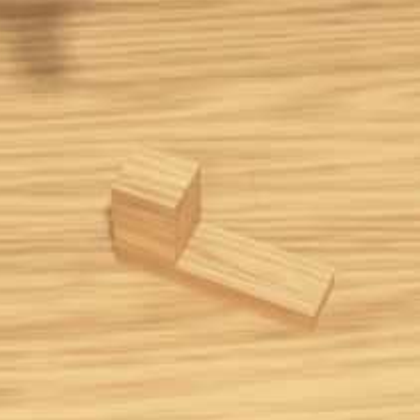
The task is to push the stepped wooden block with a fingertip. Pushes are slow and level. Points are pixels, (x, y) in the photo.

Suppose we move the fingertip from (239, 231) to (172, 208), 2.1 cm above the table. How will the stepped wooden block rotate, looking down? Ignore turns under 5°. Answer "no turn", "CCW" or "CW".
CCW
